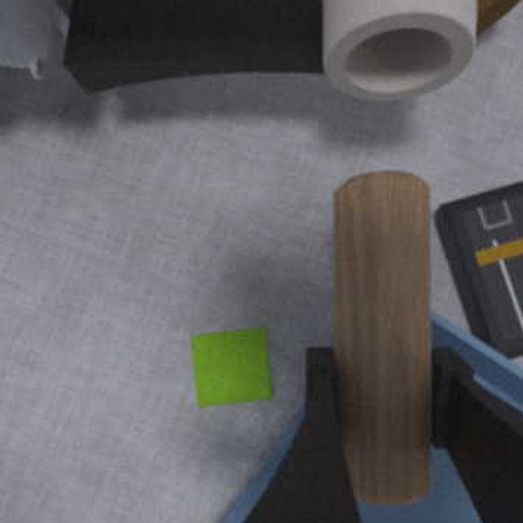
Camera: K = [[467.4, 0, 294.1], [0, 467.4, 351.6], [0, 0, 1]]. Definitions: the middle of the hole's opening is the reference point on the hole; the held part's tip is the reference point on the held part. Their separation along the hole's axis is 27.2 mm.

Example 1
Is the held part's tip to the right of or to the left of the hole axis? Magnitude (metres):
left, 0.004 m
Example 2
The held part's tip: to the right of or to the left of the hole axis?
left
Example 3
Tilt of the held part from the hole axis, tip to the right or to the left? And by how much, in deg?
left, 0.4°
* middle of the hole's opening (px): (397, 63)
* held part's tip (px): (380, 184)
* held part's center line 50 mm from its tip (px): (382, 404)
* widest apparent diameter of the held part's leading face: 78 px
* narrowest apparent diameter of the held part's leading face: 26 px
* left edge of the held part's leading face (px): (342, 187)
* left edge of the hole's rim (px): (344, 69)
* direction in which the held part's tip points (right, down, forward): [-0.01, -1.00, -0.02]
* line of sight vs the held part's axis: 71.6°
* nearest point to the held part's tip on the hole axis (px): (397, 184)
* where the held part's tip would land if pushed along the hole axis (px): (380, 63)
